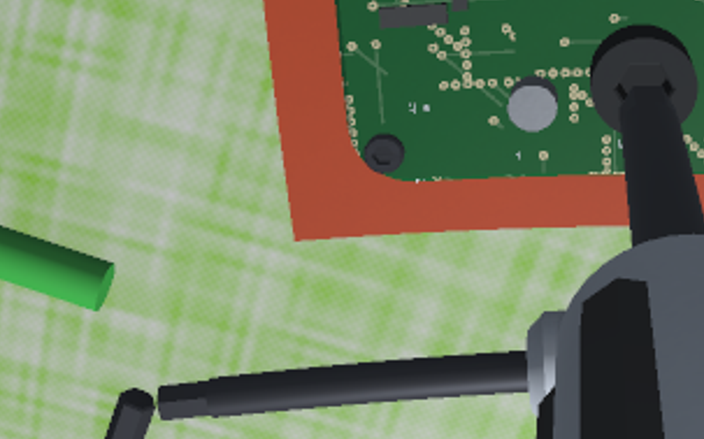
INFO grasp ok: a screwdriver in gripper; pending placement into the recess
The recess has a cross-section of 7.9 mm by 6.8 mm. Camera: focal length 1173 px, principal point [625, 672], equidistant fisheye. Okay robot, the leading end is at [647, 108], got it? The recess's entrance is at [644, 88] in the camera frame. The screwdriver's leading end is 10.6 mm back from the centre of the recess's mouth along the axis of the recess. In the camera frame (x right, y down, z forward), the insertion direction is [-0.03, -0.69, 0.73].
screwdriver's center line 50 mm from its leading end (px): [672, 252]
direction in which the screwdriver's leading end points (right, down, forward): [-0.03, -0.69, 0.73]
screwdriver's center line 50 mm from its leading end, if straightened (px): [672, 252]
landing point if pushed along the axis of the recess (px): [643, 87]
